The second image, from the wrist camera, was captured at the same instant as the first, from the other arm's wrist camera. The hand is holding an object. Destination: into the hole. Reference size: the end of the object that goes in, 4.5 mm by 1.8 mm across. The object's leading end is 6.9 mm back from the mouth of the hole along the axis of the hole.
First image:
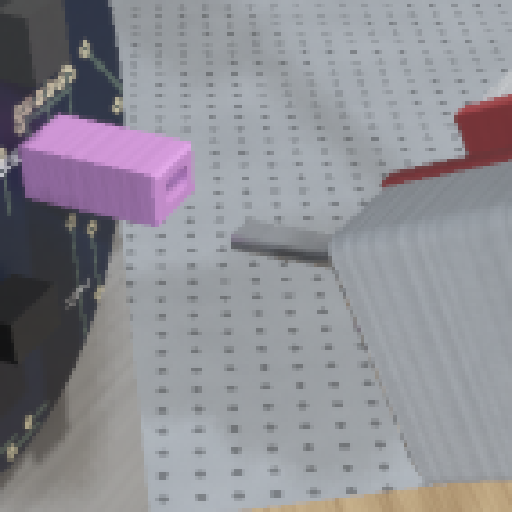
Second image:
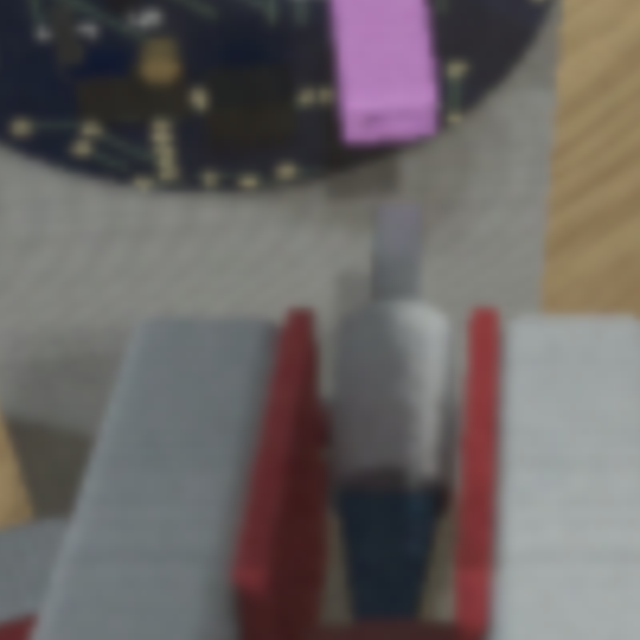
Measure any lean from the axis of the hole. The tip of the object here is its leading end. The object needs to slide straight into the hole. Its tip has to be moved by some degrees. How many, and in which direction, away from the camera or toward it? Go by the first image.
8.7 degrees, toward the camera.
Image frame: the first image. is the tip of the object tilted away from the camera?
yes
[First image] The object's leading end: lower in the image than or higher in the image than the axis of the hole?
Lower
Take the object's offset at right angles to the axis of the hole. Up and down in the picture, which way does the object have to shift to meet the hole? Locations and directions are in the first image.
Up
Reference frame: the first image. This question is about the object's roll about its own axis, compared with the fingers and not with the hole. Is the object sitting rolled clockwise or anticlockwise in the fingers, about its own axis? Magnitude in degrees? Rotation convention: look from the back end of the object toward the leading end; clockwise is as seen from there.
Can't tell exactly from this view: somewhere between 23.0 degrees clockwise and 10.0 degrees anticlockwise. A closer look or another angle would help.
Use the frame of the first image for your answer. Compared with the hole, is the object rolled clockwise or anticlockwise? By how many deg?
Unclear from this view: probably between 23.0 degrees clockwise and 10.0 degrees anticlockwise. I'd look again from closer, or from another side.
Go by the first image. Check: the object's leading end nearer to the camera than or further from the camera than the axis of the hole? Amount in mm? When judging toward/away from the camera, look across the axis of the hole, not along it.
Further, 2 mm
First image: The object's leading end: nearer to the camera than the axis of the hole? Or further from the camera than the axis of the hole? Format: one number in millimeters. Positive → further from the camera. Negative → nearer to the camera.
+2
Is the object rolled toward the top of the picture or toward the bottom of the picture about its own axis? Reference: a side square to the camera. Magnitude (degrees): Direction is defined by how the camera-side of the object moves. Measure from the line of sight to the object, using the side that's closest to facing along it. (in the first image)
Hard to tell from this view: probably between 6.0 degrees down and 42.0 degrees down. I'd look again from closer, or from another side.
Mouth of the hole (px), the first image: (176, 185)
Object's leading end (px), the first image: (241, 234)
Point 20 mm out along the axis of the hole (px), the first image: (363, 226)
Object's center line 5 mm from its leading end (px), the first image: (284, 242)
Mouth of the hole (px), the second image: (390, 122)
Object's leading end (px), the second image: (399, 209)
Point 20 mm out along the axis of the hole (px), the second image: (411, 310)
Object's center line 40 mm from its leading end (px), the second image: (385, 610)
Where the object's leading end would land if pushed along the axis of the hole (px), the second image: (392, 148)
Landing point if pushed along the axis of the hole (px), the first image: (179, 221)
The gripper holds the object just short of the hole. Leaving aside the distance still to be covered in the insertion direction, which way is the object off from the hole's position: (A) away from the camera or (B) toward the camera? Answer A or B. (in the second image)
A
